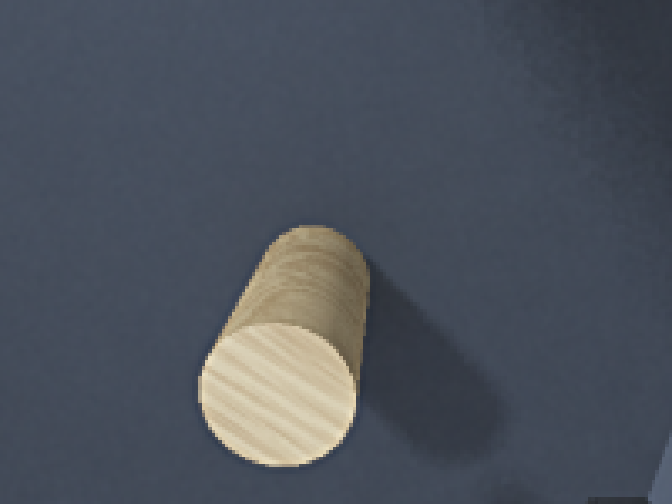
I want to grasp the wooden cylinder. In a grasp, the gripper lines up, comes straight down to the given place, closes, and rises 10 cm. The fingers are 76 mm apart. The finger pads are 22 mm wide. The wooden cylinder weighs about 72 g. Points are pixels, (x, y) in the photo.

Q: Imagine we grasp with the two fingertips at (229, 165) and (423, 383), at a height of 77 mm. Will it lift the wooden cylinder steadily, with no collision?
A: No.
